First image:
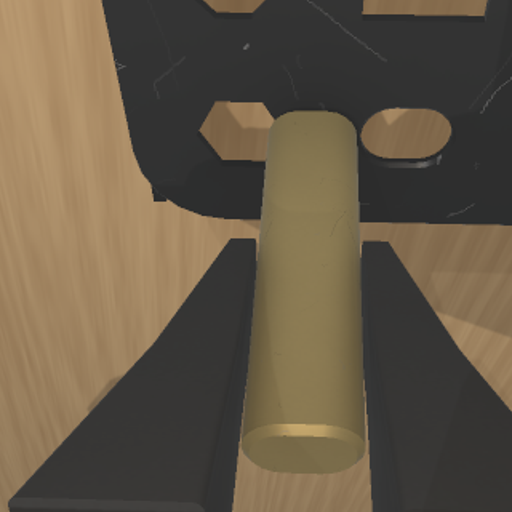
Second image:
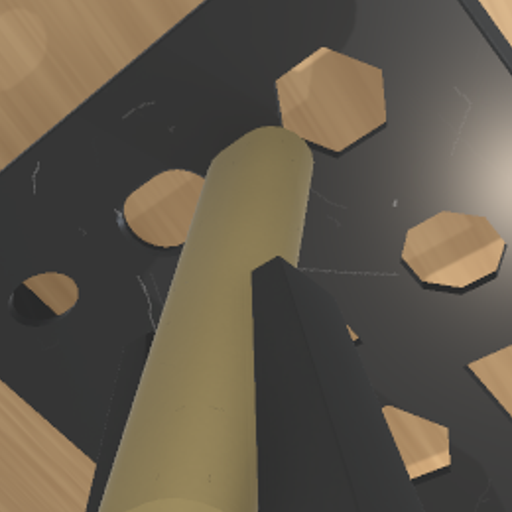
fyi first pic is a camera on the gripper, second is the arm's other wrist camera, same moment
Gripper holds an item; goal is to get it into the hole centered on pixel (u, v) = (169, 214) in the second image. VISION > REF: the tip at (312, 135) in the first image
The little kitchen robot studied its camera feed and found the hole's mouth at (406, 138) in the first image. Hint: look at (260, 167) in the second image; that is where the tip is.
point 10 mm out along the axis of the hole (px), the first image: (409, 170)
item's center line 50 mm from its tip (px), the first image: (307, 315)
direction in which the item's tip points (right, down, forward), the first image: [0.04, -0.79, 0.61]
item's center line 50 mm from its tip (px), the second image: (210, 375)
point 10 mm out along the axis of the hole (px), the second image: (156, 246)
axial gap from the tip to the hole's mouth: 2 mm
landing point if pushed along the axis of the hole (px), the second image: (261, 162)
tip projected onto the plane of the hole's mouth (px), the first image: (312, 130)
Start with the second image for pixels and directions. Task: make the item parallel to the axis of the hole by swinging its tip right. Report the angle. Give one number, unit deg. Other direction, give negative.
1
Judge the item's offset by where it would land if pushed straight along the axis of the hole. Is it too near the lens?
Yes
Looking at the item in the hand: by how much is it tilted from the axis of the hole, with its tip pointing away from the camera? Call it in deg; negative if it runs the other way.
-1
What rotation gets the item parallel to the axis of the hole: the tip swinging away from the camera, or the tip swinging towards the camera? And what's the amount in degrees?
away, 1°
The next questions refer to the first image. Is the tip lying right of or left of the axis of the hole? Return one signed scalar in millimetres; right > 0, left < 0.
-20
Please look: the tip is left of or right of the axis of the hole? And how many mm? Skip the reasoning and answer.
left, 20 mm
